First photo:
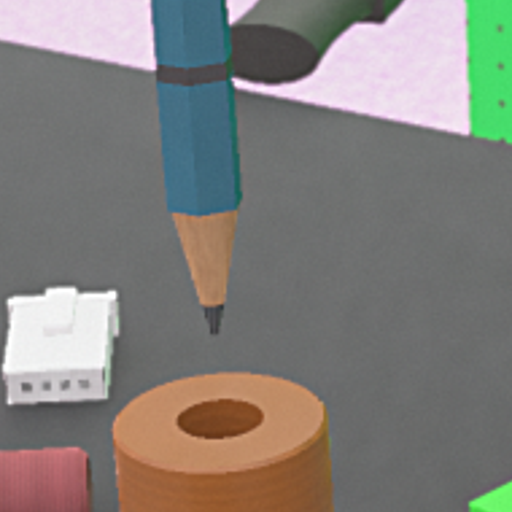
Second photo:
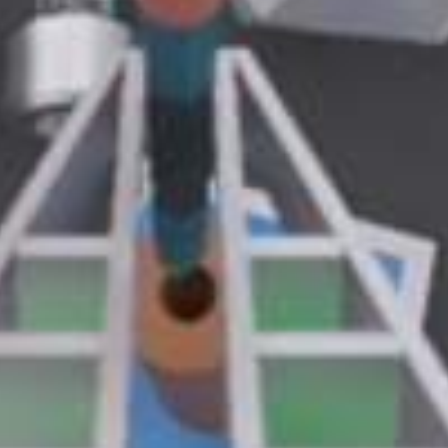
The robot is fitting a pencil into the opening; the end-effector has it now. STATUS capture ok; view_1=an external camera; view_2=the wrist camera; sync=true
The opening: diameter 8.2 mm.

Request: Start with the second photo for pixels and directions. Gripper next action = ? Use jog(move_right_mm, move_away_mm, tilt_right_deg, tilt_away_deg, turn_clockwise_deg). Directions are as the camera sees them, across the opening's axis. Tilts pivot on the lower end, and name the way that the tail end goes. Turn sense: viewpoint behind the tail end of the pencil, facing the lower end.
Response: jog(0.4, 0.0, -5, 3, 0)
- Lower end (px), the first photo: [215, 333]
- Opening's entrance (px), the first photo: [220, 418]
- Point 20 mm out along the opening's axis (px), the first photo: [204, 221]
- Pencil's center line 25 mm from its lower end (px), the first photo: [194, 69]
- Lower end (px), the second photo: [179, 272]
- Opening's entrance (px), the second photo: [188, 291]
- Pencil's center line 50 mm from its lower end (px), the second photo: [179, 129]
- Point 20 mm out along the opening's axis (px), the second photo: [173, 245]
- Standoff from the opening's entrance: 8.9 mm
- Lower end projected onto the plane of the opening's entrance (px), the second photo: [185, 292]
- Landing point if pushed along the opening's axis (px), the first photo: [221, 420]
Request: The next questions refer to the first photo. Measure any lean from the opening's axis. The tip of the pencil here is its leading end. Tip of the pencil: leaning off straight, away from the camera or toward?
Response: Toward
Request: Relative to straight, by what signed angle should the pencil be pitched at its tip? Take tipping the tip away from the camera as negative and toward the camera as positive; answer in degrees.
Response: -5.8°
